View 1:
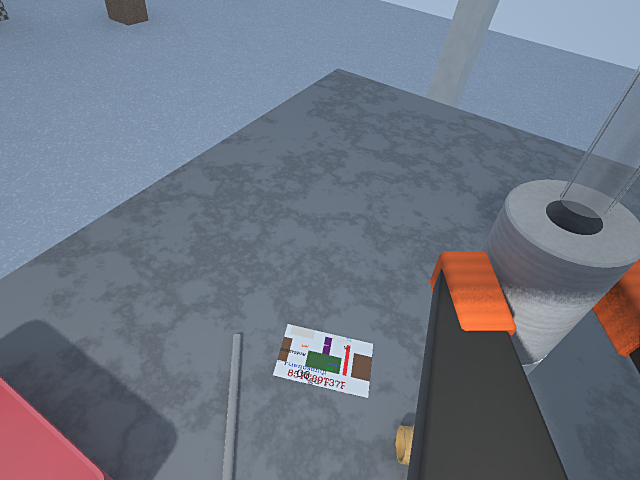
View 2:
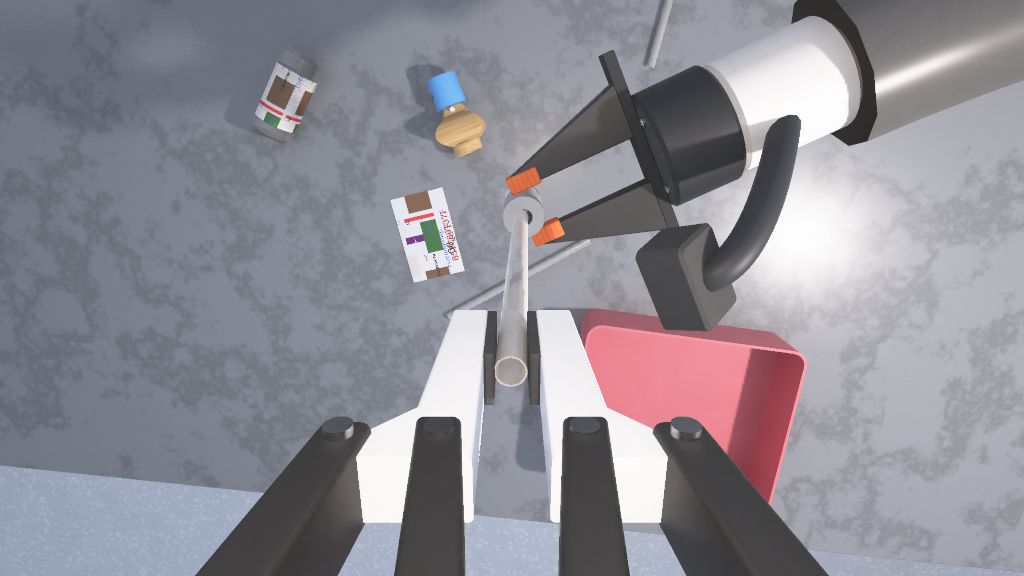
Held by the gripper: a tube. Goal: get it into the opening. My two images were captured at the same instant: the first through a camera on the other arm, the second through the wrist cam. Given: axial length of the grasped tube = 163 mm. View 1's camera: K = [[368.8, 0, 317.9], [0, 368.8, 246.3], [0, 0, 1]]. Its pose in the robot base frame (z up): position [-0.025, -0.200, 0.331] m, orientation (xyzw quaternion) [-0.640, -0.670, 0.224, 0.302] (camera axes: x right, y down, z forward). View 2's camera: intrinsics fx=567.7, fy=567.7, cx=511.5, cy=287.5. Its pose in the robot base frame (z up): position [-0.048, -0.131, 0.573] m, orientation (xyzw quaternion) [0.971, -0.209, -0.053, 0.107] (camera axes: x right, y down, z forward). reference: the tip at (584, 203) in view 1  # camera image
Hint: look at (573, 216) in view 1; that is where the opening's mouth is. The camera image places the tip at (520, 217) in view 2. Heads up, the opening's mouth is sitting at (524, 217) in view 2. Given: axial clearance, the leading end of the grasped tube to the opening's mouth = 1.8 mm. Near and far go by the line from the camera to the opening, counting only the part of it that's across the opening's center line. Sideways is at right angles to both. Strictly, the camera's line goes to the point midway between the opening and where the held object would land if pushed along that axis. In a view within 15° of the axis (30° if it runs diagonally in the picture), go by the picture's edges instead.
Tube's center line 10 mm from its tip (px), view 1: (622, 146)
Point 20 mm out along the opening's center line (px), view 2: (524, 226)
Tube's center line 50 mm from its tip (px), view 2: (519, 242)
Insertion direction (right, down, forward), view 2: [0.00, -0.33, 0.94]
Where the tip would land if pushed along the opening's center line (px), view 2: (520, 216)
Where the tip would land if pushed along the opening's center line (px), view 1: (578, 211)

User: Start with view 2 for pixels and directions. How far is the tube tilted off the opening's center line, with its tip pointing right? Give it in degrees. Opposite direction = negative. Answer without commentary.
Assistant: 2

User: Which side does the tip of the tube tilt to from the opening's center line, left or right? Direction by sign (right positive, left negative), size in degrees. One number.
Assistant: 2

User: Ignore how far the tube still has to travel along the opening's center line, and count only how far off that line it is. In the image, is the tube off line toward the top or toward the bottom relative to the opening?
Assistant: Toward the top

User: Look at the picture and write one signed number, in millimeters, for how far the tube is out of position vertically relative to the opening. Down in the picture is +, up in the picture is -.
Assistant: -1 mm

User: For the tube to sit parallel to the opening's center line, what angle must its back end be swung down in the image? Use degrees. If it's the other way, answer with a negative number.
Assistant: 1
